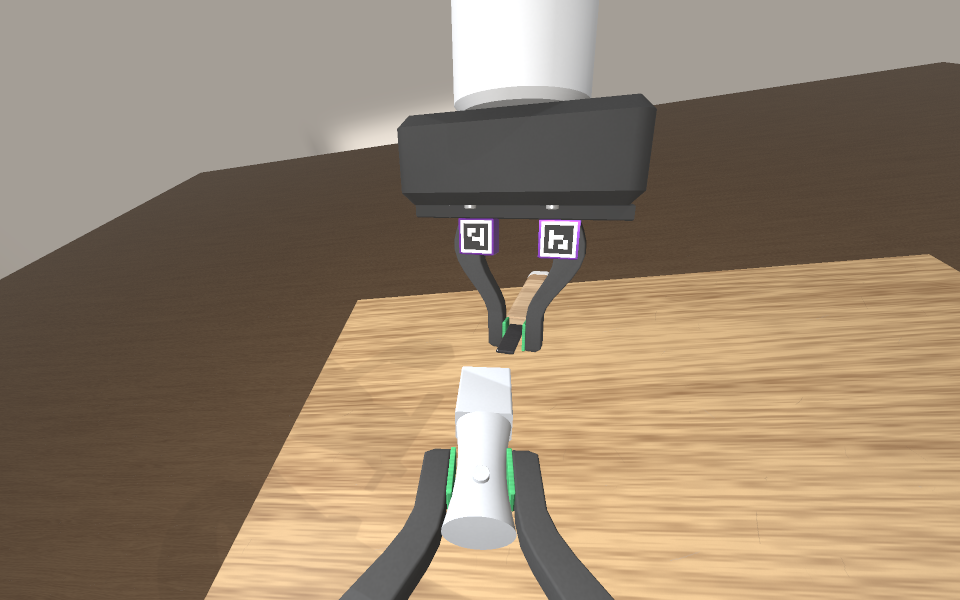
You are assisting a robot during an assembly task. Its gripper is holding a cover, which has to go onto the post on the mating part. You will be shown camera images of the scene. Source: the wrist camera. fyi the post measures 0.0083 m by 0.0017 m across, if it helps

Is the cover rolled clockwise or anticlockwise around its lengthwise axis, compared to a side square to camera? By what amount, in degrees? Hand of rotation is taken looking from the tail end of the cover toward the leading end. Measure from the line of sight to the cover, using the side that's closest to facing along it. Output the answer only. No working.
Anticlockwise, 1 deg
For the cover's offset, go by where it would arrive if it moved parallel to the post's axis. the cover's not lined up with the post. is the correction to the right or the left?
to the right
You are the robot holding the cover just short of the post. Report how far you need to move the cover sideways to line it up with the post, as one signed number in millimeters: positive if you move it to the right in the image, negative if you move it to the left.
+2.1 mm
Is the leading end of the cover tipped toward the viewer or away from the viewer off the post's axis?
Away
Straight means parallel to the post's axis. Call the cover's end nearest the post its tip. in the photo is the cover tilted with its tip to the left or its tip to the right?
left
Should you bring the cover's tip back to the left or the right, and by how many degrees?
The right, 15°
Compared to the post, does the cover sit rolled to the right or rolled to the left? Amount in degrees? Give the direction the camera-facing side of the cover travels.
Right, 5 deg
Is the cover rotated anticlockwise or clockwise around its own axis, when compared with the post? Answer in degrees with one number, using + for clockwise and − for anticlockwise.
5
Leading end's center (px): (485, 379)
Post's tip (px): (504, 352)
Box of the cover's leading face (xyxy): [461, 365, 510, 392]
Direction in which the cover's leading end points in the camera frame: [0.05, -0.43, 0.90]
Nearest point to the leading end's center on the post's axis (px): (490, 381)
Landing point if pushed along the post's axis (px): (500, 351)
